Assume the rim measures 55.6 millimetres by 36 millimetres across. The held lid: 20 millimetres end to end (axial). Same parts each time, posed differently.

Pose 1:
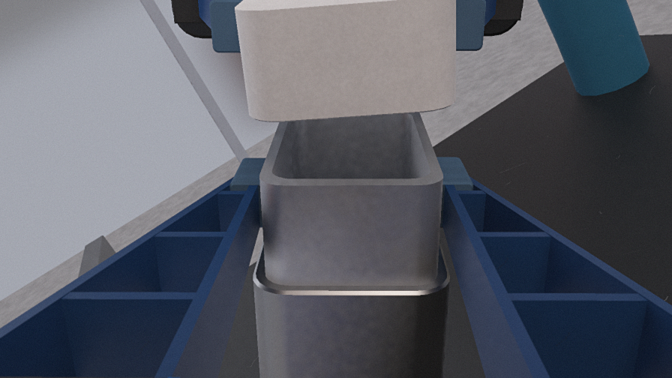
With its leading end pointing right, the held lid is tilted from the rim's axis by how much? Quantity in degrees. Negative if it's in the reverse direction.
4
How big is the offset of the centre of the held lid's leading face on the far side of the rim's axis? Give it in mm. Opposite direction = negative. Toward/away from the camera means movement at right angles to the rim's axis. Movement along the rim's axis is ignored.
3.6
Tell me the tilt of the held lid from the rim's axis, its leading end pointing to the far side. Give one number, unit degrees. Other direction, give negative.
1
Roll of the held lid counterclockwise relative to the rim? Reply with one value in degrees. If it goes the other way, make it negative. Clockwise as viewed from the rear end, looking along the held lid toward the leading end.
0

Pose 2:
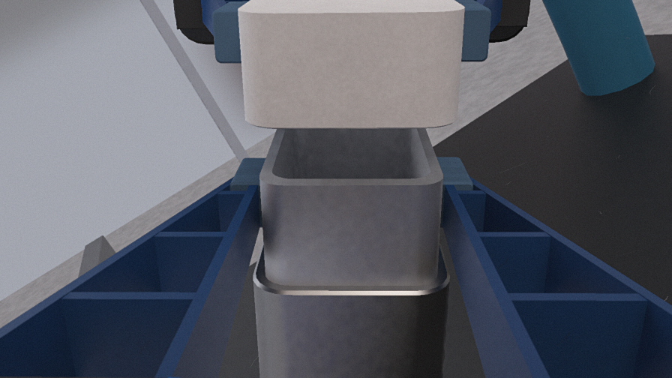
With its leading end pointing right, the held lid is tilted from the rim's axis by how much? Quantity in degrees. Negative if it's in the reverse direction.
0
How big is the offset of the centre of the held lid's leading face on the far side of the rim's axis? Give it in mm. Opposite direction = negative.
0.0
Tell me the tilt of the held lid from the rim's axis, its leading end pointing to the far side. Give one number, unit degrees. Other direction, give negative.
0
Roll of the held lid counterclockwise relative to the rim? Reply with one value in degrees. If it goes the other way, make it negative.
0

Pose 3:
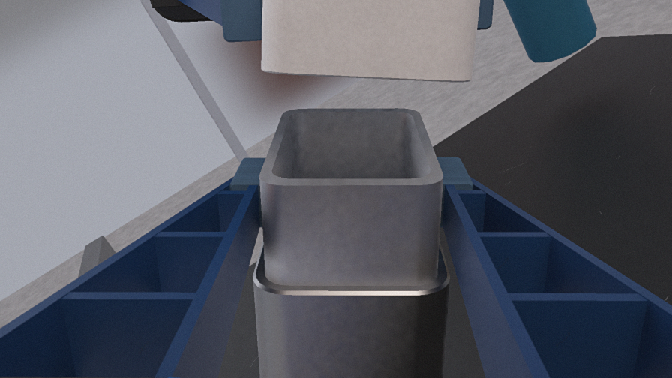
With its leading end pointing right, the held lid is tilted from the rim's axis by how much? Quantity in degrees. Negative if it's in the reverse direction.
-3
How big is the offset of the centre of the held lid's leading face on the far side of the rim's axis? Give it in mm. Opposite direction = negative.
3.4
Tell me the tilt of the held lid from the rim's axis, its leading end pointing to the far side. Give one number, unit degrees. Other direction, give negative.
-8
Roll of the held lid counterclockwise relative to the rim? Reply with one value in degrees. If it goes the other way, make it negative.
6
